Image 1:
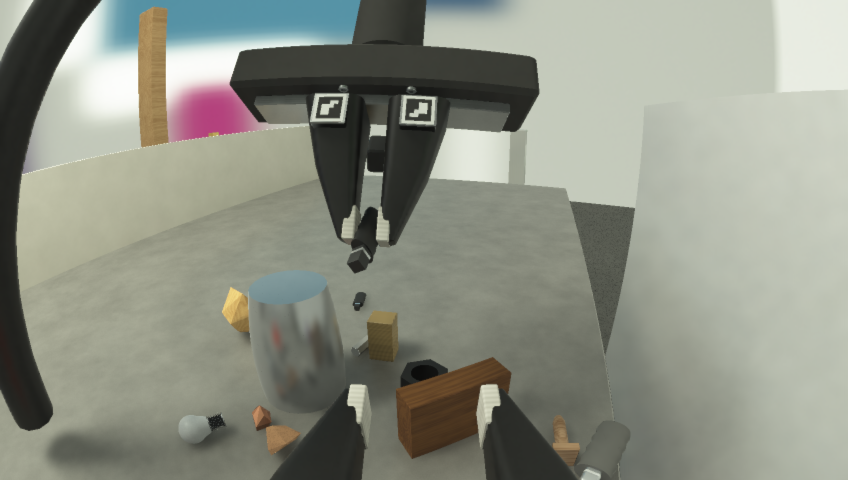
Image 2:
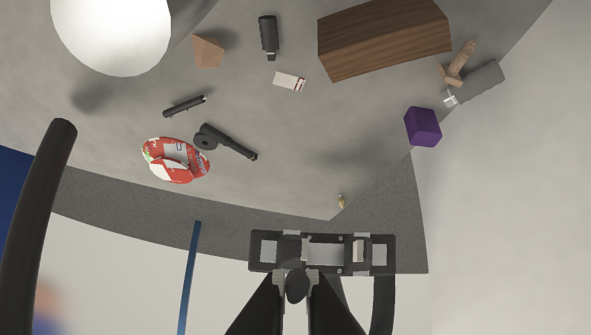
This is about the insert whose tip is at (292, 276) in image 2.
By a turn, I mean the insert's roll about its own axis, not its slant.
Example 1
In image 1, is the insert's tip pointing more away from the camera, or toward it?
Toward

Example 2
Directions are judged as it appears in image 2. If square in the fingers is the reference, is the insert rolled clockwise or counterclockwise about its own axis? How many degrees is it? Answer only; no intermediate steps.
30.7° clockwise
